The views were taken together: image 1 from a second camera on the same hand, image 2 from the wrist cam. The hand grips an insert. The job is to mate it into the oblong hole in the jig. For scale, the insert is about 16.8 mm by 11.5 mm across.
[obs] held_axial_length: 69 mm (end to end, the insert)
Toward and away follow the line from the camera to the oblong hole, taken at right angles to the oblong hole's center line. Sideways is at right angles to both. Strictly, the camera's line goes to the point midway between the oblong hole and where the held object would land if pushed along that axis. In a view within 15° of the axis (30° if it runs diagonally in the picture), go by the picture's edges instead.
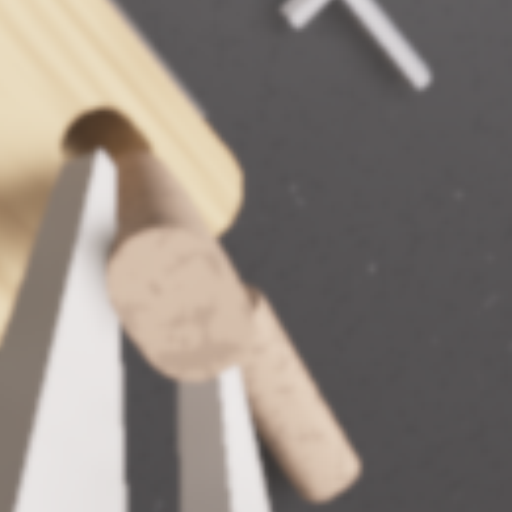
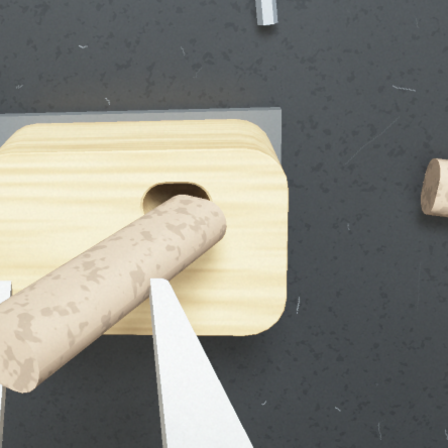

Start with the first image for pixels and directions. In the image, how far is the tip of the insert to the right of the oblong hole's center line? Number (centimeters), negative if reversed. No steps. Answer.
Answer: 0.10
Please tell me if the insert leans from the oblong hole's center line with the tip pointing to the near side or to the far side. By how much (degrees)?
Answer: 28 degrees to the far side
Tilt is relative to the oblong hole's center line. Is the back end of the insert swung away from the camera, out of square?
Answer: No
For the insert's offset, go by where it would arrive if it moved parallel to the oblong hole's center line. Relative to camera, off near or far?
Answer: Far
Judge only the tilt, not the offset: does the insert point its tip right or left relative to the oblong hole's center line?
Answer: right
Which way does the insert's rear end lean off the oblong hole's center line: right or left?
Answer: left
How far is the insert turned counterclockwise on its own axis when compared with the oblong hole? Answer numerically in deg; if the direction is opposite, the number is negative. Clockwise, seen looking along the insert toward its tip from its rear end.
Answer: -3
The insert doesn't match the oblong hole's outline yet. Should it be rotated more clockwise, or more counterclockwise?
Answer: It should be rotated more counterclockwise.
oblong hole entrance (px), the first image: [106, 153]
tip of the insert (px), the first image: [148, 201]
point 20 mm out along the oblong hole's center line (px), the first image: [150, 215]
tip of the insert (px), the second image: [195, 219]
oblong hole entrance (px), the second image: [176, 206]
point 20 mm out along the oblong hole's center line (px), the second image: [175, 236]
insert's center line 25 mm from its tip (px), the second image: [141, 257]
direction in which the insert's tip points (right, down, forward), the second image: [0.56, -0.25, 0.79]
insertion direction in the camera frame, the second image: [0.10, -0.26, 0.96]
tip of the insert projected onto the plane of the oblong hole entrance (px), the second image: [194, 204]
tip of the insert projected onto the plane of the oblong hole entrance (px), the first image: [125, 169]
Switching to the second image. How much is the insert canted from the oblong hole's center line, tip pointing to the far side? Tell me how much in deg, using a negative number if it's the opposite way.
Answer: -1
